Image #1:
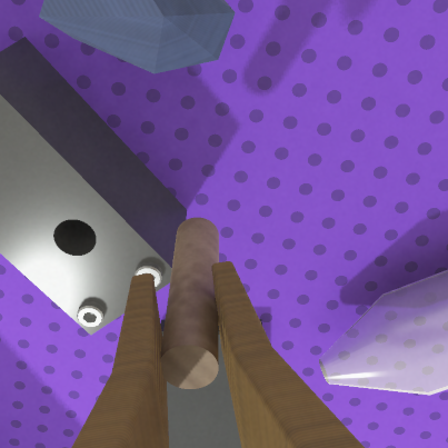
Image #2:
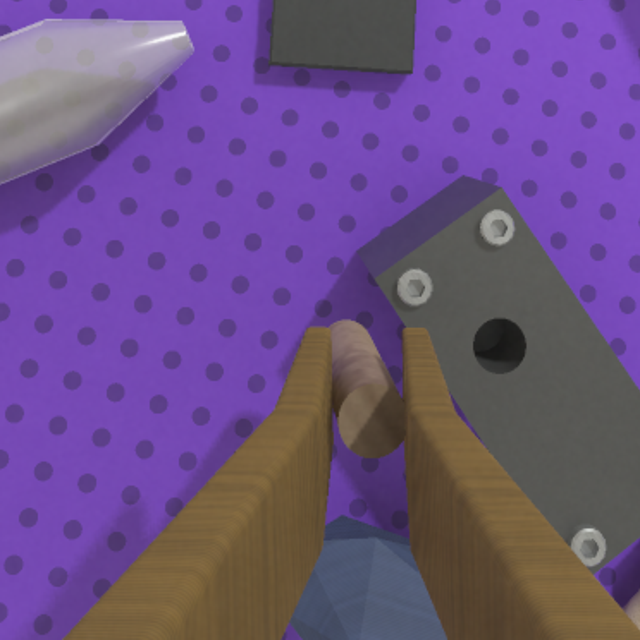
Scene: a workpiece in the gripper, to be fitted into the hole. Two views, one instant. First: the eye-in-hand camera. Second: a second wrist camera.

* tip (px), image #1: (197, 235)
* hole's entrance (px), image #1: (74, 237)
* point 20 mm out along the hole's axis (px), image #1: (50, 293)
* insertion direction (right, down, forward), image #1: [0.03, -0.36, 0.93]
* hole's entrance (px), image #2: (499, 345)
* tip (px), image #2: (345, 347)
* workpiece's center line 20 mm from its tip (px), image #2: (358, 380)
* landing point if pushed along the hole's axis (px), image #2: (345, 345)
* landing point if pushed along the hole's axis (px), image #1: (197, 232)

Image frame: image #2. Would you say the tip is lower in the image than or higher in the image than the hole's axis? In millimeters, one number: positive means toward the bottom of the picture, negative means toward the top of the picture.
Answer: -0.6

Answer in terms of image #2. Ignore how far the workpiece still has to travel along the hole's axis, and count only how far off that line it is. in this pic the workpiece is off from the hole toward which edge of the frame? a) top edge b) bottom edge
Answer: a

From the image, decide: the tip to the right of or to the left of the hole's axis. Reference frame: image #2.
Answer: left

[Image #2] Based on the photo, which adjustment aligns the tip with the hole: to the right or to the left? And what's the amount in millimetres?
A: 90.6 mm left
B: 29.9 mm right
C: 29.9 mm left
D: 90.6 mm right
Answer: B

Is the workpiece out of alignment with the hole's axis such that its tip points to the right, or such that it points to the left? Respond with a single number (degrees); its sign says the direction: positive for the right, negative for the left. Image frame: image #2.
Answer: 0

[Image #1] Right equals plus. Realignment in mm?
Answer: -28.3 mm

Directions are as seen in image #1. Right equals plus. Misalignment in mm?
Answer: 28.3 mm
